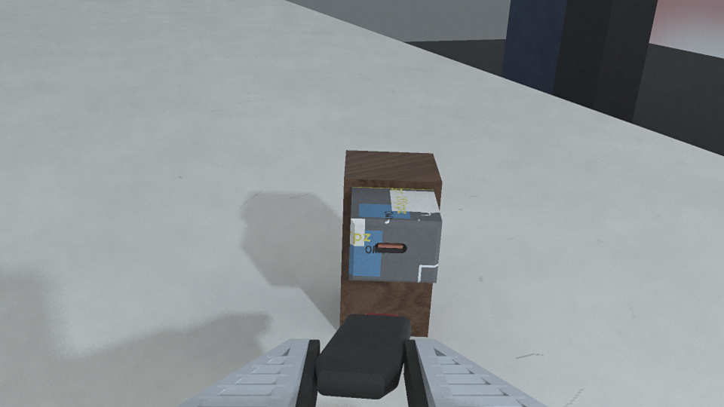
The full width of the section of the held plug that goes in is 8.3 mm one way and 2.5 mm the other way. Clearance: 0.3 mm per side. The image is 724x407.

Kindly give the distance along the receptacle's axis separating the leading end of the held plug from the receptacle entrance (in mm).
34 mm
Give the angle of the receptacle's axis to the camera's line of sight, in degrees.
27 degrees
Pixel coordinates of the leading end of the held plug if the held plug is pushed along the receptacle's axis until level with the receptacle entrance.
[378, 248]
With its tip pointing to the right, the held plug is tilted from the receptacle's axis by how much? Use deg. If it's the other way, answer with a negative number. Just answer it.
6
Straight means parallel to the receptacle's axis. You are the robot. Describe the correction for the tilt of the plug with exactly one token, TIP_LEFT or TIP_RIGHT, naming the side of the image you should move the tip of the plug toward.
TIP_LEFT
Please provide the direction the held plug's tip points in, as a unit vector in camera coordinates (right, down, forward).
[0.14, -0.04, 0.99]
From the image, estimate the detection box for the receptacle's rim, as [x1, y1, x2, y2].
[374, 242, 406, 253]
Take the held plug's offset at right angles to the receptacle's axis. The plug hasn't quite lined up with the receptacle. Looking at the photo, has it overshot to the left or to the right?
It has overshot to the left.
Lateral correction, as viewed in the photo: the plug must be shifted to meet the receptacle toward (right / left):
Right
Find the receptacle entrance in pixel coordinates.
[390, 248]
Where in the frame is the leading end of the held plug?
[382, 319]
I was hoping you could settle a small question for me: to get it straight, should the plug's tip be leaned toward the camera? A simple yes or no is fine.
Yes
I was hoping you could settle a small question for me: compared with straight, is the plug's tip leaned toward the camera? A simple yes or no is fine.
No
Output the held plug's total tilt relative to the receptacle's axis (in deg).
22 degrees
